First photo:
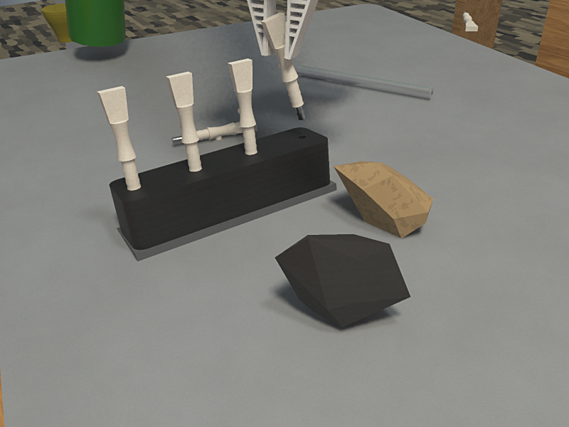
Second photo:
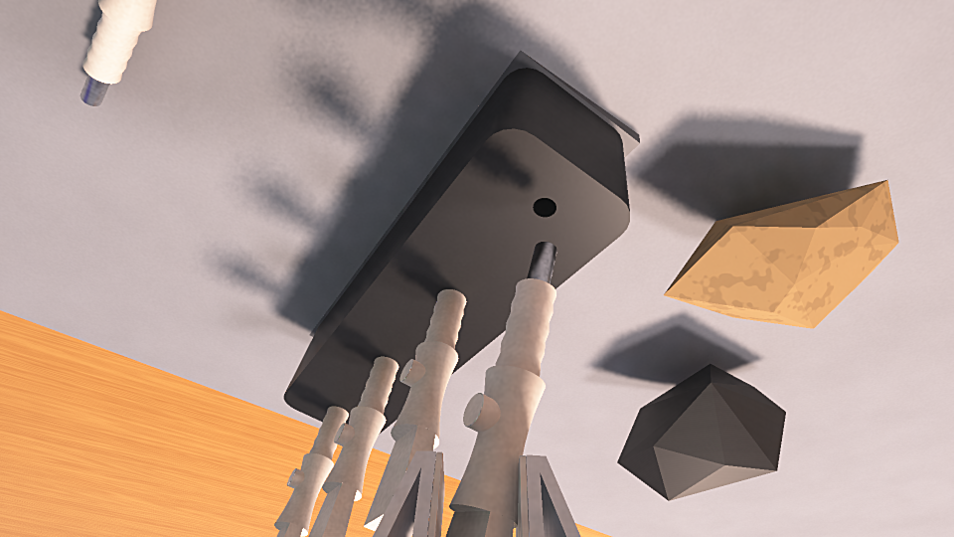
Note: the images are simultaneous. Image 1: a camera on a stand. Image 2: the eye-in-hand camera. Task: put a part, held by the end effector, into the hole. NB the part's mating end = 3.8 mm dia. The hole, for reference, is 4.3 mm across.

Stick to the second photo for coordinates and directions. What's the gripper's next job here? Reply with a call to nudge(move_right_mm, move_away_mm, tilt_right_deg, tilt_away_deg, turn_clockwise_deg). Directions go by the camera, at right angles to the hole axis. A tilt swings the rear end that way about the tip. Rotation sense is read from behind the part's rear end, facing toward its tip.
nudge(-0.9, -0.5, 6, -12, 0)
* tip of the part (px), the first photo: (301, 118)
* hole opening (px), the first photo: (302, 137)
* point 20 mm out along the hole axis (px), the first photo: (299, 101)
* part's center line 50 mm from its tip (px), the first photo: (276, 29)
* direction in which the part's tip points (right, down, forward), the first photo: [0.27, 0.78, 0.57]
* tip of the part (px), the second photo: (546, 248)
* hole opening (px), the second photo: (544, 207)
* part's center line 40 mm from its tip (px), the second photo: (486, 499)
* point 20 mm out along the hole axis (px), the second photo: (537, 283)
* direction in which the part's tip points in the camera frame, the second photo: [0.26, -0.79, 0.56]
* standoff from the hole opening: 10.8 mm
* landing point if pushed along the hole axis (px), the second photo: (549, 210)
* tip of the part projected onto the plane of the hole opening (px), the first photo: (303, 137)
